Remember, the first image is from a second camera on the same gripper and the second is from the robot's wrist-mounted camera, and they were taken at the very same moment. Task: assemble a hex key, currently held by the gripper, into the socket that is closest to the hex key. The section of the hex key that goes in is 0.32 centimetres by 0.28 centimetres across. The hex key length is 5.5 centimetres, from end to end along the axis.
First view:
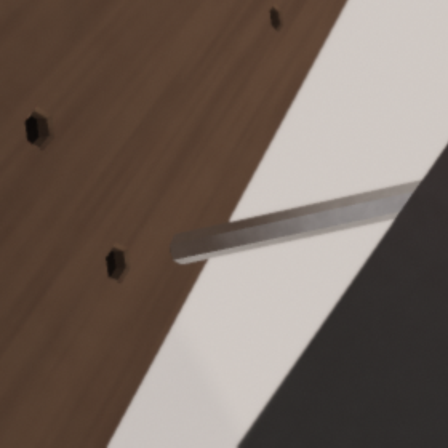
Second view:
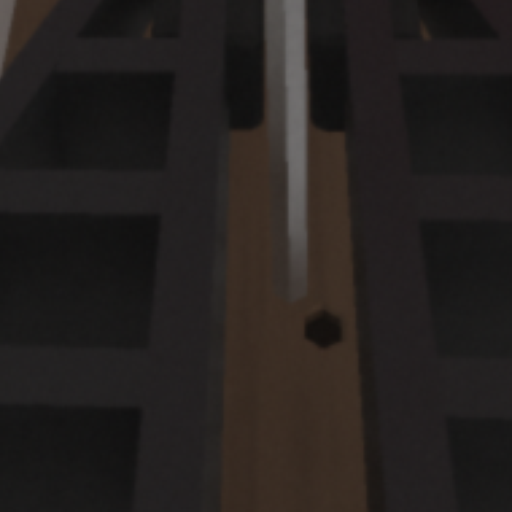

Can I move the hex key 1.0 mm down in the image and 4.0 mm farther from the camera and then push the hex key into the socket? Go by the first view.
Not yet. Tilt the hex key's back end 7° down in the image and 3° closer to the camera, pivoting on its tip. Then make that move, and guide it straight in.
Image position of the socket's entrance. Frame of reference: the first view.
x=118, y=263
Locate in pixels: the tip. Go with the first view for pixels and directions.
x=176, y=249
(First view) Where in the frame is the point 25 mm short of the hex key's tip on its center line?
x=404, y=200
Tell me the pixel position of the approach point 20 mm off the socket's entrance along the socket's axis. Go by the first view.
x=282, y=251
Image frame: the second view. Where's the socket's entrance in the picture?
x=323, y=326
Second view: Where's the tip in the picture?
x=289, y=287
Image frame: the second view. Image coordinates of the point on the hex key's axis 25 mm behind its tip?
x=285, y=62
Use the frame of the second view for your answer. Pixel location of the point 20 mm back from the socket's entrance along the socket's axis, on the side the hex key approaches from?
x=339, y=193
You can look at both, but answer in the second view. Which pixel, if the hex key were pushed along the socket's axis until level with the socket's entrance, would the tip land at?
x=284, y=350
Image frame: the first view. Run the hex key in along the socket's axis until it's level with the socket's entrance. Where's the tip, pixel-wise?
x=94, y=255
